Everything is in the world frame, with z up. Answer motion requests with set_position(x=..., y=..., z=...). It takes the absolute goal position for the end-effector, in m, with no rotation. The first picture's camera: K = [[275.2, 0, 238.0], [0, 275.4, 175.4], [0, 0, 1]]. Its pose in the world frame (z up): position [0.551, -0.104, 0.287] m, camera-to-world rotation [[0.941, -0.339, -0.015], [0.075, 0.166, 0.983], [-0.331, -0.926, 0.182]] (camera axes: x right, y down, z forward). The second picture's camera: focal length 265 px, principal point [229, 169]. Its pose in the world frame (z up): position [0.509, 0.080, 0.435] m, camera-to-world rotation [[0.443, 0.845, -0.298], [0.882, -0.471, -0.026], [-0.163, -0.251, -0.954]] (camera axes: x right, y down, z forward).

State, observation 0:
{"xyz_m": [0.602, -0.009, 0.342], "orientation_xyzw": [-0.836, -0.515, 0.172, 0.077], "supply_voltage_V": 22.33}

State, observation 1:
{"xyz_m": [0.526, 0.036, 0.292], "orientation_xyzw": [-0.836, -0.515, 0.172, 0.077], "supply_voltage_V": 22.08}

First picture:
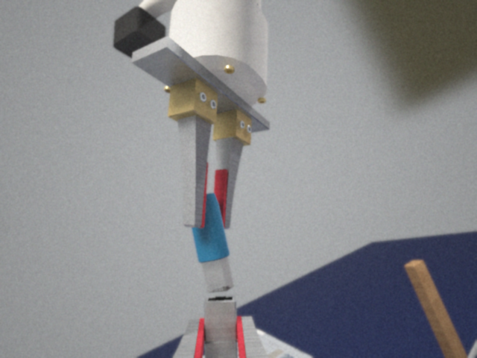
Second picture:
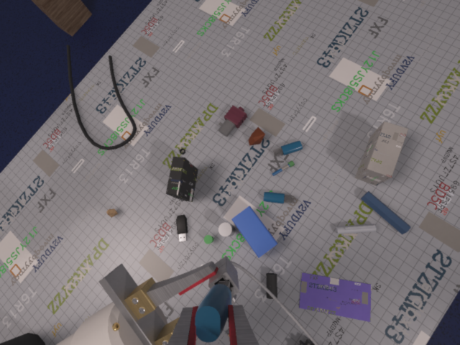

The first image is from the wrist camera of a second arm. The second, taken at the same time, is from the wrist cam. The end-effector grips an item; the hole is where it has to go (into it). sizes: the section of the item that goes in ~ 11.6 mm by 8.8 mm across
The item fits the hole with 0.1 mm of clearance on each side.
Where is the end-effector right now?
[0.526, 0.036, 0.292]

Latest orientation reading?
[-0.836, -0.515, 0.172, 0.077]

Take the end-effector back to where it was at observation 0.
set_position(x=0.602, y=-0.009, z=0.342)
